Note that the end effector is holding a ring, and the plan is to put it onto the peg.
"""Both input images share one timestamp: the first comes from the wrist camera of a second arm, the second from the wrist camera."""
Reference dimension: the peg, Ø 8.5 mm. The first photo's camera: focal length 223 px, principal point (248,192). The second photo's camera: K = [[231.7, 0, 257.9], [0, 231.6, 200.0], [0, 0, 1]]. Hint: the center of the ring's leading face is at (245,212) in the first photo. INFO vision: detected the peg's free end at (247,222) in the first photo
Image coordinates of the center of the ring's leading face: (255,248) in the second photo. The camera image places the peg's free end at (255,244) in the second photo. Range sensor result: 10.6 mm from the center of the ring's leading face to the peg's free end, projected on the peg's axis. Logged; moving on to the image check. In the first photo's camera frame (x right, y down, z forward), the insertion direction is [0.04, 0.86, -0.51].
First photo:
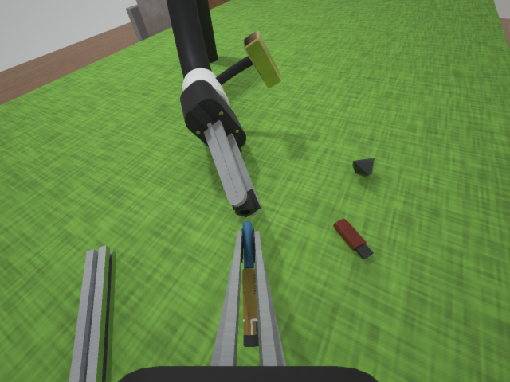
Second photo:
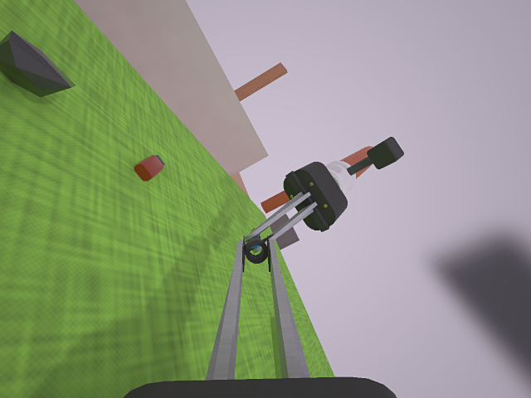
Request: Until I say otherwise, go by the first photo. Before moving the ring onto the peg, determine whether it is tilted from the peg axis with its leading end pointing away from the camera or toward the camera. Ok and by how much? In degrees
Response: away, 4°
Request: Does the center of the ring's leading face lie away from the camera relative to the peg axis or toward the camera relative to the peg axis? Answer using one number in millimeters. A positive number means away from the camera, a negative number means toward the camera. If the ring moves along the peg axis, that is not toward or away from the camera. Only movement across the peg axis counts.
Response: 1
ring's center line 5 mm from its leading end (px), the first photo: (244,207)
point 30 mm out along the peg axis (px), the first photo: (246,193)
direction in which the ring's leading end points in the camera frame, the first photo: [0.08, 0.89, -0.46]
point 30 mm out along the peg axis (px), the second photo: (255,250)
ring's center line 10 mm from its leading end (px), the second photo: (256,250)
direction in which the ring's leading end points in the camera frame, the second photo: [-0.09, 0.02, 1.00]
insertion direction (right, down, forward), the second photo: [-0.01, 0.02, 1.00]
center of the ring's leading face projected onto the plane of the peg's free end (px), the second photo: (255,246)
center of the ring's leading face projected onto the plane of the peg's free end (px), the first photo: (245,222)
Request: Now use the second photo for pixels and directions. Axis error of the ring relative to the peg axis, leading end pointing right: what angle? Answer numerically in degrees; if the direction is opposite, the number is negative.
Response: -4
